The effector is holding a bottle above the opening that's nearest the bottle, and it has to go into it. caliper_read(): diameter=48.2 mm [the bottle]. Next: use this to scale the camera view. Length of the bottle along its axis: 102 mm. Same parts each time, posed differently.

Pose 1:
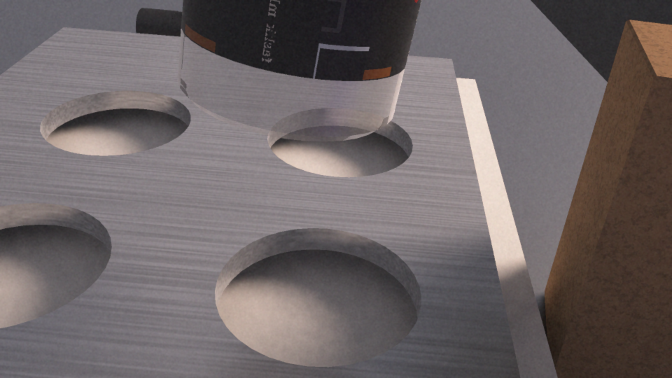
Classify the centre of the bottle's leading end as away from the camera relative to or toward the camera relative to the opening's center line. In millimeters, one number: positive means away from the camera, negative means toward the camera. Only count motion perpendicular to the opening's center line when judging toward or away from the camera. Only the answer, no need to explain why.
7.5
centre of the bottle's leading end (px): (286, 99)

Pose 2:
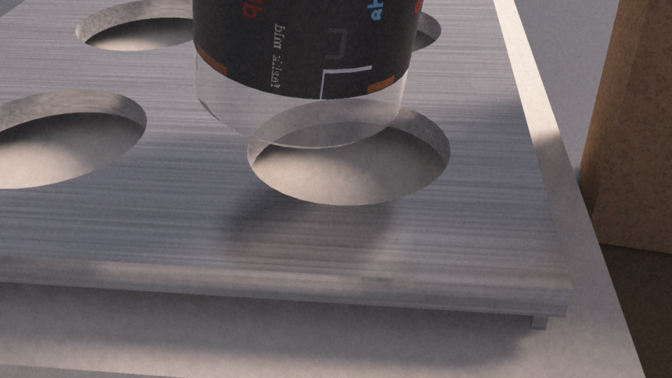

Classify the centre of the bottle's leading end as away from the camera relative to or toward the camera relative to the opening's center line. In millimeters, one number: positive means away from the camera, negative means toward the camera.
-5.3
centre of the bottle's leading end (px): (298, 93)

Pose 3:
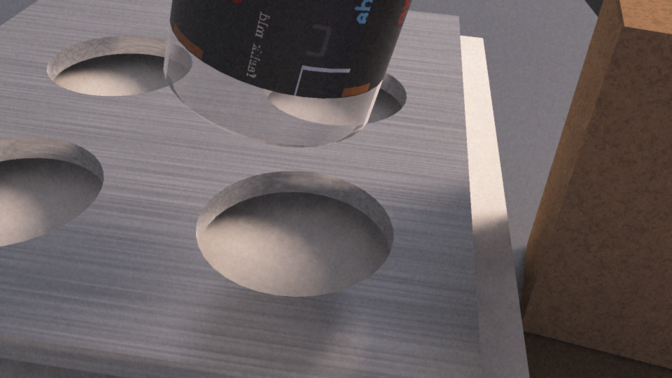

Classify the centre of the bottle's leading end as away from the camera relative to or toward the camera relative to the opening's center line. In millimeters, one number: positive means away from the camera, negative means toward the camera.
1.5
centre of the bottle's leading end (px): (268, 90)

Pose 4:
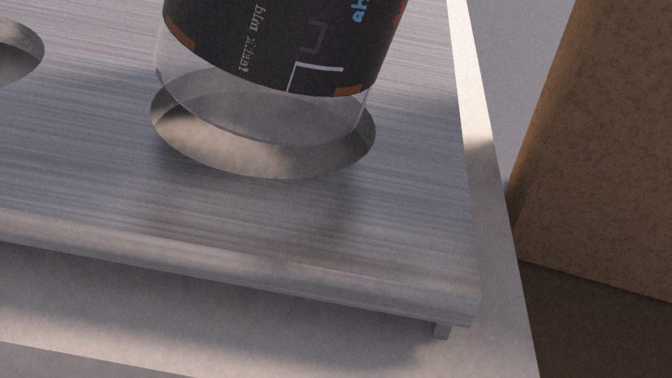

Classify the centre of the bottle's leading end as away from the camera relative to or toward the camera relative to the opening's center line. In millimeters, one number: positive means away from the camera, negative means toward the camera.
1.1
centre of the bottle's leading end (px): (258, 90)

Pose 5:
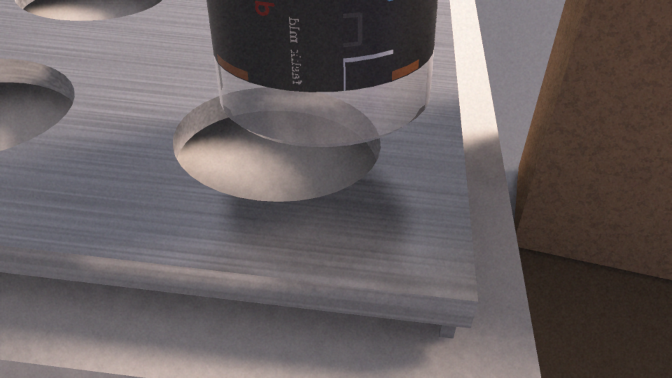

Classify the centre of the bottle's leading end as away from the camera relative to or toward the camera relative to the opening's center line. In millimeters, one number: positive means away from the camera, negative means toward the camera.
-6.8
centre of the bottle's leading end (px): (325, 97)

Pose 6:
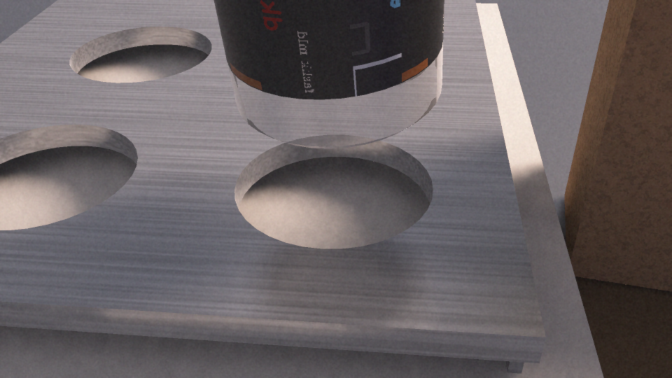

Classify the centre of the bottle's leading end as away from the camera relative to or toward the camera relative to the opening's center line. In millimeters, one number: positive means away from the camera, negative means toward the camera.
-2.7
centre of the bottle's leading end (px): (338, 92)

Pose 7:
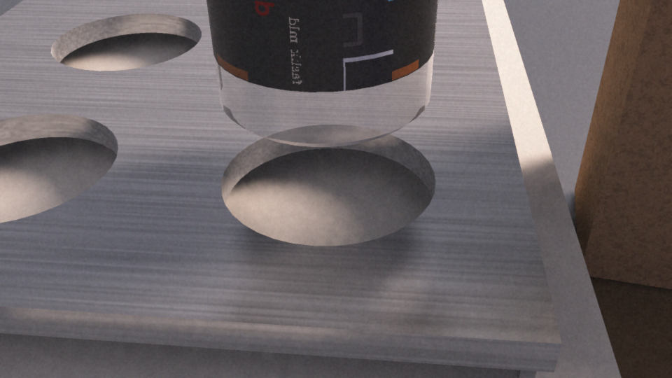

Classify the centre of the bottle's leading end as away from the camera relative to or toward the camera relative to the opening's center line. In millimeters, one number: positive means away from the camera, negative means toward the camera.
3.5
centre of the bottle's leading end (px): (325, 97)

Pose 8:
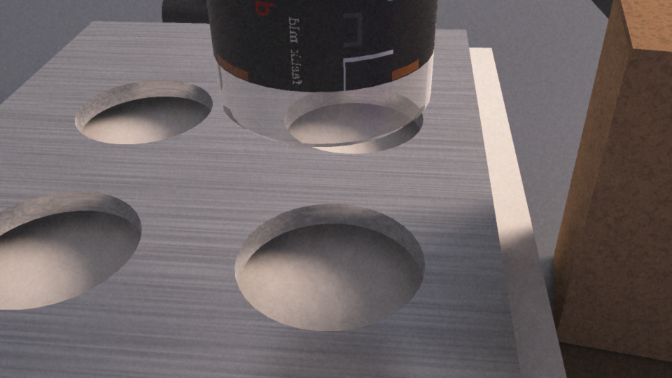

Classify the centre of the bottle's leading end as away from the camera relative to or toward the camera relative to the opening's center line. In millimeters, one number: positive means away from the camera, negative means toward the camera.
0.0
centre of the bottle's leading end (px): (325, 97)
